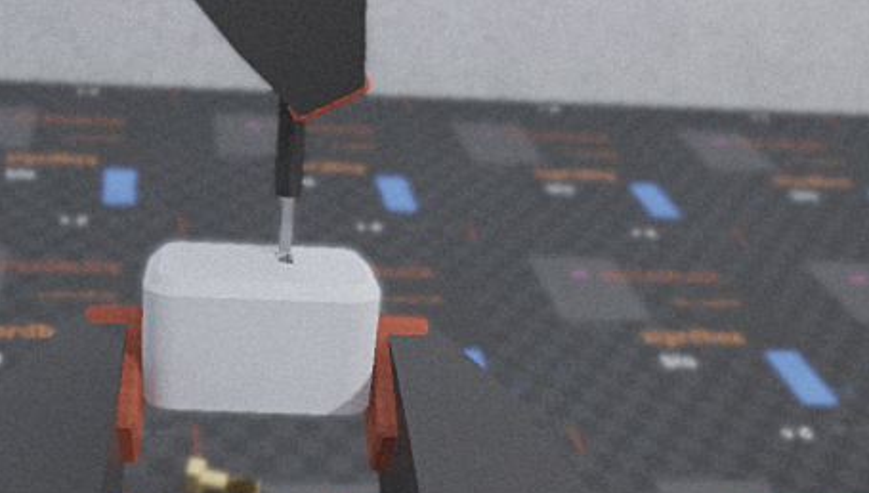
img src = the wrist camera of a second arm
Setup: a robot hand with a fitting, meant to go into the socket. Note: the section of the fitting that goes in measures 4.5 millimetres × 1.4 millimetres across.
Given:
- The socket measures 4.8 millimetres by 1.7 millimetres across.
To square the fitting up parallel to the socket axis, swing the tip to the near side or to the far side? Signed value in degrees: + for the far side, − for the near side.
+6.8
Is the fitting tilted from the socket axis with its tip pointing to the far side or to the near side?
near side
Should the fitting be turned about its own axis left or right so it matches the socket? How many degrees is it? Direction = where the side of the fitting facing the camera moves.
0.0°
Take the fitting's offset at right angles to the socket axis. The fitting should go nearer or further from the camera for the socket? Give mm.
Nearer, 2 mm.
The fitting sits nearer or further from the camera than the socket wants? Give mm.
Further, 2 mm.
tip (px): [284, 249]
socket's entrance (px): [284, 257]
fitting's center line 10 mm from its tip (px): [289, 169]
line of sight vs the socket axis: 72.7°
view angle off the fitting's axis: 79.9°
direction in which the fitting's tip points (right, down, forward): [-0.05, 0.96, 0.26]
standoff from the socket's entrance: 0 mm
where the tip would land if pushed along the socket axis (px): [284, 252]
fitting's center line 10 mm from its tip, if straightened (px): [289, 170]
